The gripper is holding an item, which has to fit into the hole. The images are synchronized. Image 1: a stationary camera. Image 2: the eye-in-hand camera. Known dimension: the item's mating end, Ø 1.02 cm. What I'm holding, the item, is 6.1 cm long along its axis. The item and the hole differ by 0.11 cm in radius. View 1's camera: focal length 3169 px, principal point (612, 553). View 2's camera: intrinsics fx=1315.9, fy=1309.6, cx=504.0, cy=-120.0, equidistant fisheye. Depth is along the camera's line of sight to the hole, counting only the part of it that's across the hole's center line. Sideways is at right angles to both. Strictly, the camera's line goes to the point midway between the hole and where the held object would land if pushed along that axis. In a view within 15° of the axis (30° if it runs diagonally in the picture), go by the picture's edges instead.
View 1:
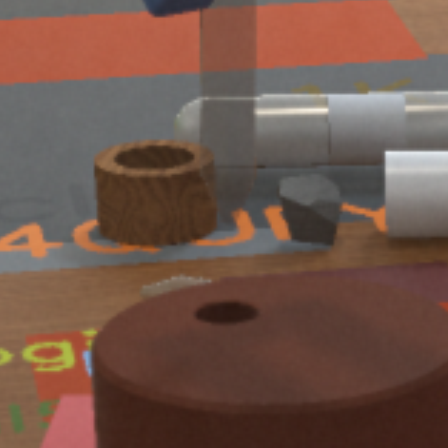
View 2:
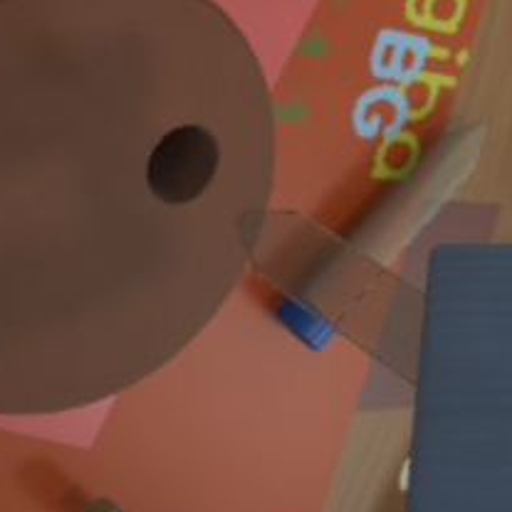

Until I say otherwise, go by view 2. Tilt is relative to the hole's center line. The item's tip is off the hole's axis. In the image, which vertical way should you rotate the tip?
Down
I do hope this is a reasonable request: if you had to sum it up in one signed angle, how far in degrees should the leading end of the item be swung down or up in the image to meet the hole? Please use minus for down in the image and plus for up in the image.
-2°
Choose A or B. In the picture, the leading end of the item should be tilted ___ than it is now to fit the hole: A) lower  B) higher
A
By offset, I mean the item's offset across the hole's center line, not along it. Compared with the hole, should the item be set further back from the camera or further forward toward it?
Further back
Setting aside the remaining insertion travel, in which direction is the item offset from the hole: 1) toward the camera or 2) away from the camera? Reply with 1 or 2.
1
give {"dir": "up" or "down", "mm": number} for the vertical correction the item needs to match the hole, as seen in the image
{"dir": "up", "mm": 2}
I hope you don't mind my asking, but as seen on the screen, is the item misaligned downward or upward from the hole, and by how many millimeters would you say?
Downward, 2 mm
